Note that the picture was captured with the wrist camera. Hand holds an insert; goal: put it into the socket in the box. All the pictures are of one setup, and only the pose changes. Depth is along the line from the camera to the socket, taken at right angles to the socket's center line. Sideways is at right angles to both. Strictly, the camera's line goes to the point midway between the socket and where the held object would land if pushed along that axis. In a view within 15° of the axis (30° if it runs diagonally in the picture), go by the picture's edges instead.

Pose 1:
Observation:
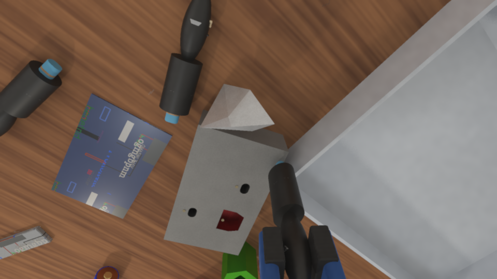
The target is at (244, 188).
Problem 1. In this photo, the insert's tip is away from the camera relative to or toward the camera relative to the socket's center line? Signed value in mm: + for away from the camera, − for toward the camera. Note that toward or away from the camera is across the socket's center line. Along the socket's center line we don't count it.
-14

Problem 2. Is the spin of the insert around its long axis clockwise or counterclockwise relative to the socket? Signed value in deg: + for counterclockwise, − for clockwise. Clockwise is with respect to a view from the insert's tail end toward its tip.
-4.0
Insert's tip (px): (279, 165)

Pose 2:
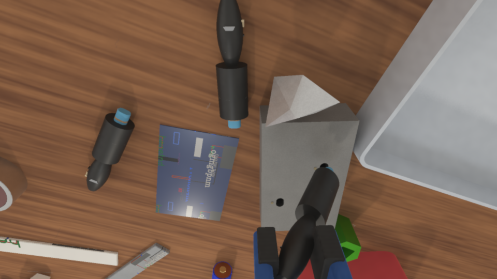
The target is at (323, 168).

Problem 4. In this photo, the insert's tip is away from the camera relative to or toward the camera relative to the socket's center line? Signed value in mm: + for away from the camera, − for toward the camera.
-5

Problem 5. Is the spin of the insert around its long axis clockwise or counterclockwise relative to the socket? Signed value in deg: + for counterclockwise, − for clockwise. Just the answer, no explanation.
23.0
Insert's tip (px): (329, 172)

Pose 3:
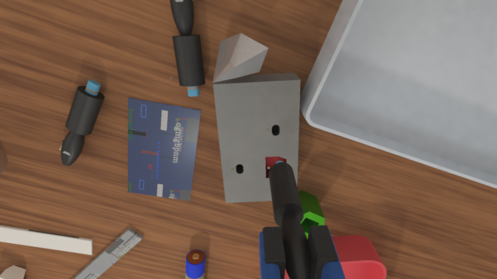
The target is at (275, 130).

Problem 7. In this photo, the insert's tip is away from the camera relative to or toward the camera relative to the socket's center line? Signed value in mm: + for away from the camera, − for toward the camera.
11

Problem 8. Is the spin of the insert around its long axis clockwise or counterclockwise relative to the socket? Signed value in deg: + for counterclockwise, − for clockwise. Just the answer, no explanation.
-1.5
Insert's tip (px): (279, 165)

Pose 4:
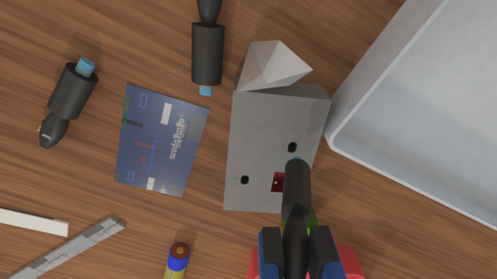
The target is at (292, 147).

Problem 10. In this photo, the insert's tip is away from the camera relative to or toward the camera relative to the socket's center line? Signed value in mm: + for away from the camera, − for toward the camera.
3

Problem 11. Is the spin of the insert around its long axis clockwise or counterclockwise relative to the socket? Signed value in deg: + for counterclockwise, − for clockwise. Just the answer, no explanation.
24.0
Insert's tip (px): (297, 160)

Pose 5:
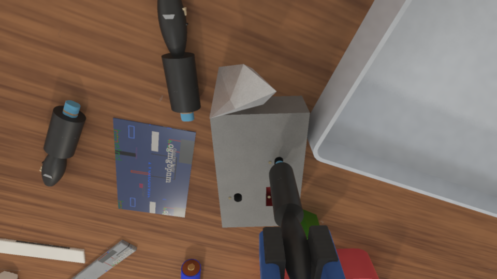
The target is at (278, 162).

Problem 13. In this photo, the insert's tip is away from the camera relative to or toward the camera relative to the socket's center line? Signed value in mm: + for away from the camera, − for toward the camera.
0

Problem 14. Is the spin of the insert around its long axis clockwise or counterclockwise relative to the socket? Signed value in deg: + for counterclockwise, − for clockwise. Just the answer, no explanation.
0.0
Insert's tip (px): (279, 165)

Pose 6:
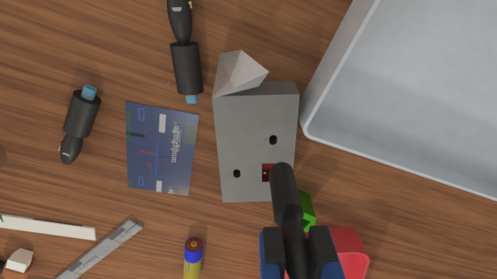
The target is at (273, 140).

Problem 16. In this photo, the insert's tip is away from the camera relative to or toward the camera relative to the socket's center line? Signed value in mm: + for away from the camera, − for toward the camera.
1

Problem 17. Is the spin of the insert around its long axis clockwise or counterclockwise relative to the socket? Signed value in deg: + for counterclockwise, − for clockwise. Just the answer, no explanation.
-4.4
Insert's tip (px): (279, 165)

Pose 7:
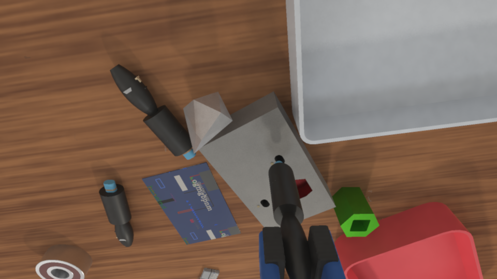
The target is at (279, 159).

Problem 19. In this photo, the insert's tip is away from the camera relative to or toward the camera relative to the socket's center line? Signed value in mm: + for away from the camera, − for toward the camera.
-2

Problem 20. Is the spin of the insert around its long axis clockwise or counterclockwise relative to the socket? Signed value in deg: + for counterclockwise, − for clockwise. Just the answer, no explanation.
-7.5
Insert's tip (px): (279, 165)

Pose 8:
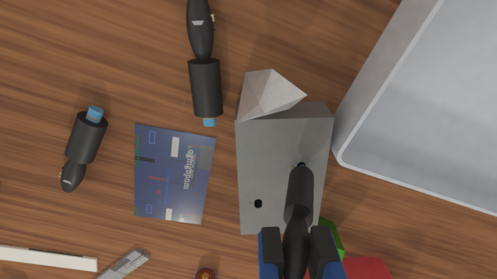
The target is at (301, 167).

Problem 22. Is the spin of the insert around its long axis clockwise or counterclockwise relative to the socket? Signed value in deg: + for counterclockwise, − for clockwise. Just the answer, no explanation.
0.0
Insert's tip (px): (302, 170)
